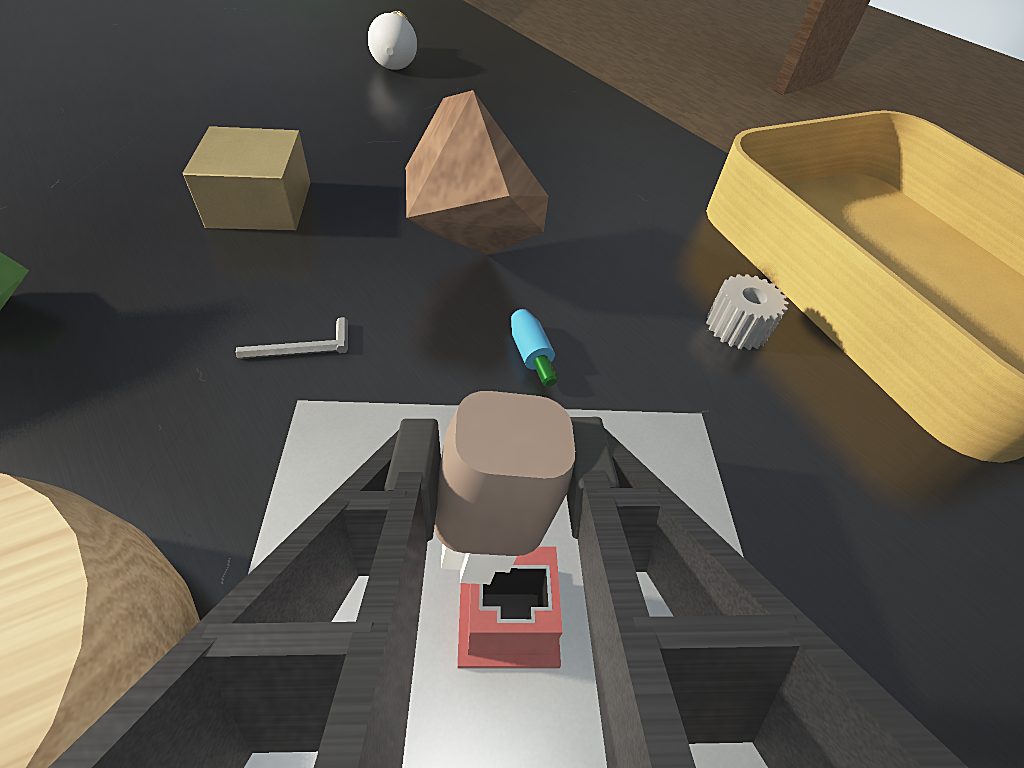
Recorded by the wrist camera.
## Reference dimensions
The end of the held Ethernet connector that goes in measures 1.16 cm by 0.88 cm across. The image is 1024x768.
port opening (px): (515, 587)
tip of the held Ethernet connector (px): (475, 552)
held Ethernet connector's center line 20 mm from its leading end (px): (494, 495)
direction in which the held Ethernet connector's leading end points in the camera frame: [-0.19, 0.64, 0.75]
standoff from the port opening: 12.2 mm
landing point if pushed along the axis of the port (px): (473, 577)

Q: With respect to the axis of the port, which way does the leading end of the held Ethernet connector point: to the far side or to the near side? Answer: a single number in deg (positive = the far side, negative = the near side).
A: -2

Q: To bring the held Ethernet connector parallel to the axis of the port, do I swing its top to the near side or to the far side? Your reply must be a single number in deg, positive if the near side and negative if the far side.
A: 2

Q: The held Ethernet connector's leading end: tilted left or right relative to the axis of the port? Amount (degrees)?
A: 6° left

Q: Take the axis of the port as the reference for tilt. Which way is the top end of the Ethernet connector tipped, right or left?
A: It's tipped right.

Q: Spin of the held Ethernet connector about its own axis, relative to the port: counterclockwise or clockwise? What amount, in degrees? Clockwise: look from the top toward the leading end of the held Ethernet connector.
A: 0°
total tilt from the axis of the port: 6°
